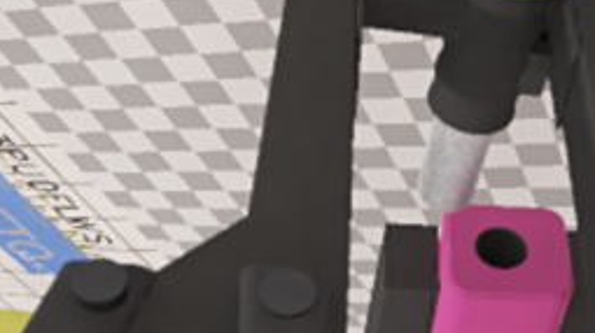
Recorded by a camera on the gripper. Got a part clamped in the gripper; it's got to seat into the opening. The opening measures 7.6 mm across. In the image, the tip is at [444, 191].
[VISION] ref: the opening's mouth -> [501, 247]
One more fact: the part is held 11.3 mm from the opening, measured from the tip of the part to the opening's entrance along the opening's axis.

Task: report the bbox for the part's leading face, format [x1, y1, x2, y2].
[416, 170, 472, 213]

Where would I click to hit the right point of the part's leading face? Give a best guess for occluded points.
[472, 199]

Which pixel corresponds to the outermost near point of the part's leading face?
[439, 212]

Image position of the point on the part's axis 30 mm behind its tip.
[496, 14]

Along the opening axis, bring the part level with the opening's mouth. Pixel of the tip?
[435, 246]

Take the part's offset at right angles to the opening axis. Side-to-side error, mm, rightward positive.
-9.0 mm

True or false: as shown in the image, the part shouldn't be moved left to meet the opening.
True

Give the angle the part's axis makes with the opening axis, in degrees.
5°
